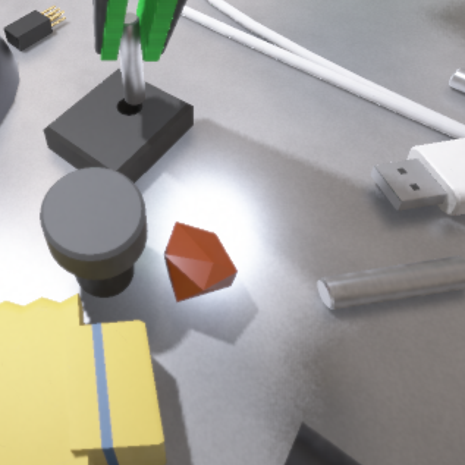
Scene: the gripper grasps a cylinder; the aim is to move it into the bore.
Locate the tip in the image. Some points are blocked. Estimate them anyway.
(134, 98)
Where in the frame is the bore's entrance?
(129, 106)
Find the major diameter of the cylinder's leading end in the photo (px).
18 px
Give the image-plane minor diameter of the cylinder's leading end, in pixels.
12 px
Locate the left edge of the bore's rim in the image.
(116, 107)
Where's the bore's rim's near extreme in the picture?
(130, 115)
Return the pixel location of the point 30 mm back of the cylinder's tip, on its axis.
(127, 26)
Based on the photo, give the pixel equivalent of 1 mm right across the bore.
3.0
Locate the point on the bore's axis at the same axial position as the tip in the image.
(128, 100)
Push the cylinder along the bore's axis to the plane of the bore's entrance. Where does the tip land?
(135, 104)
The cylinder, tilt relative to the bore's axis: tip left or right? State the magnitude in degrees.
0°
